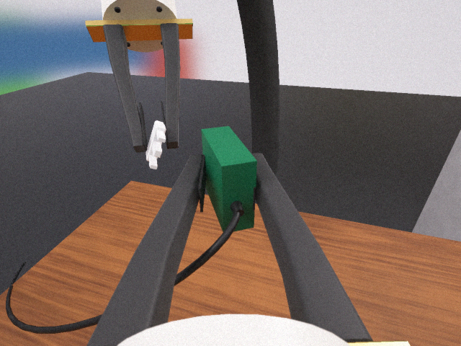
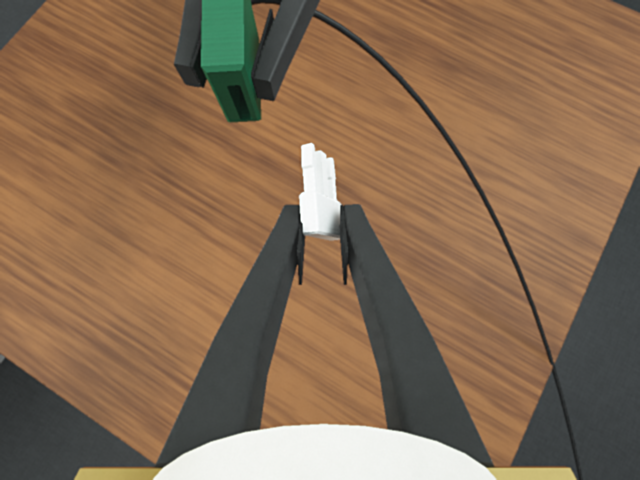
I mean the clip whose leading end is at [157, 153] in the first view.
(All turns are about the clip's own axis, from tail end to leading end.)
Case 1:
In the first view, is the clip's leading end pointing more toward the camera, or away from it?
toward
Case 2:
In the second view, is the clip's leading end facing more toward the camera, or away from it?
away
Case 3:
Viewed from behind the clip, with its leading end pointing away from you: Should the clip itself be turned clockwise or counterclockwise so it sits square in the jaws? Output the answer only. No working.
clockwise
